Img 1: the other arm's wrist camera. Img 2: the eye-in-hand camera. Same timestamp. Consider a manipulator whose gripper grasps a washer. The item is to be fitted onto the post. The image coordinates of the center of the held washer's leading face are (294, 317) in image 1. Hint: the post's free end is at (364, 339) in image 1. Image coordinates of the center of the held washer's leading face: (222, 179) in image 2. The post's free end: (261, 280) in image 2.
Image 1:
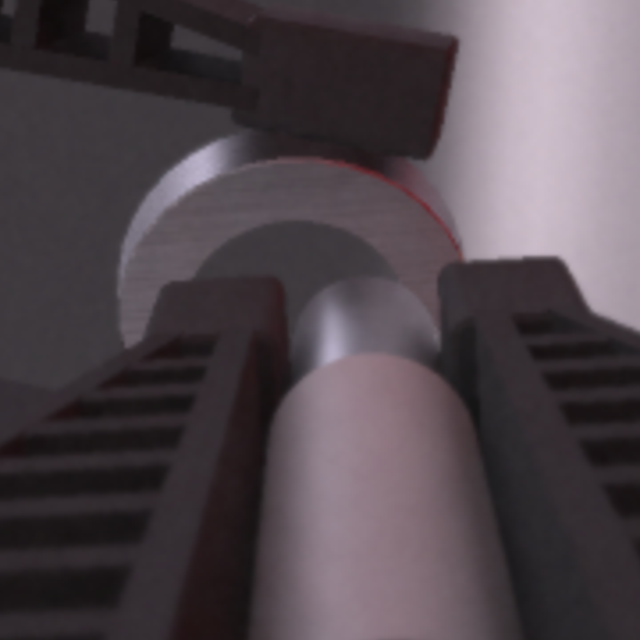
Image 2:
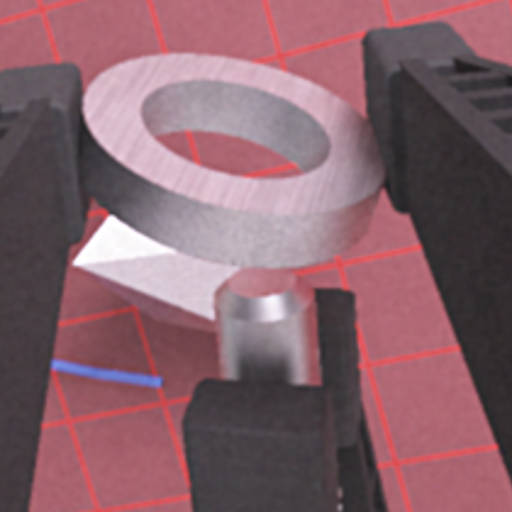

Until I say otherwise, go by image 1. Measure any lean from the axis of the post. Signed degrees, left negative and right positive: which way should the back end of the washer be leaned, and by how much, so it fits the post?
+3°
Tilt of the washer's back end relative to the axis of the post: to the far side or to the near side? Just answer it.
Near side
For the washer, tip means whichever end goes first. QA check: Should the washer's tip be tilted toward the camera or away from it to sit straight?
The tip should be tilted 18° toward the camera.
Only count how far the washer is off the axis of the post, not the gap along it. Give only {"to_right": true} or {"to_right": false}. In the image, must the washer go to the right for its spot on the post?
{"to_right": true}
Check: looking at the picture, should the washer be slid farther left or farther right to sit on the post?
Farther right
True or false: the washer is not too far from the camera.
False
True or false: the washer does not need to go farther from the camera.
True
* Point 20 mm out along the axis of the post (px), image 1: (361, 285)
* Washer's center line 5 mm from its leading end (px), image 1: (292, 290)
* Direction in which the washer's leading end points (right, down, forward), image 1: [-0.02, 0.55, -0.84]
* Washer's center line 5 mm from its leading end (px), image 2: (231, 141)
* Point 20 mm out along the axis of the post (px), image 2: (247, 128)
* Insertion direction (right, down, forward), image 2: [0.14, 0.91, 0.39]
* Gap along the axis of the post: 16.7 mm
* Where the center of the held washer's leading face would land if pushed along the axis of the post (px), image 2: (235, 307)
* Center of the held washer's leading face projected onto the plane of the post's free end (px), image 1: (290, 365)
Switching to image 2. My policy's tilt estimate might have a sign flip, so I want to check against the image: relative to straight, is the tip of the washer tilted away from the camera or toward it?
The tip is tilted away from the camera.
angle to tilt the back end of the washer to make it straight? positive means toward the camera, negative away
-7°
